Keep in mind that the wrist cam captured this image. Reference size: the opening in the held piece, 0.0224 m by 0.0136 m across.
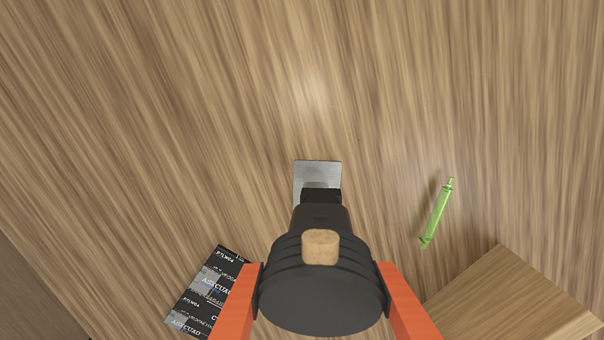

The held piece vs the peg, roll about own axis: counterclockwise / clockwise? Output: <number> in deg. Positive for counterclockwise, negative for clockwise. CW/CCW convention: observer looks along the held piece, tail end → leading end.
+2
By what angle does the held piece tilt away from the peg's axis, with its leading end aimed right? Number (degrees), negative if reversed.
+4
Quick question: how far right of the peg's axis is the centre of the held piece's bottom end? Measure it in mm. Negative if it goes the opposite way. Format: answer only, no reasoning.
+3.0
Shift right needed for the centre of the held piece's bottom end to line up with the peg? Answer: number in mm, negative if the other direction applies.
-3.0
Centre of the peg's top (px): [315, 189]
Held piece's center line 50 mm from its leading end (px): [320, 247]
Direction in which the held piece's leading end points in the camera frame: [0.07, -0.32, 0.95]
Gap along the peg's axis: 17.2 mm
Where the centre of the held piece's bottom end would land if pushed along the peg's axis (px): [319, 189]
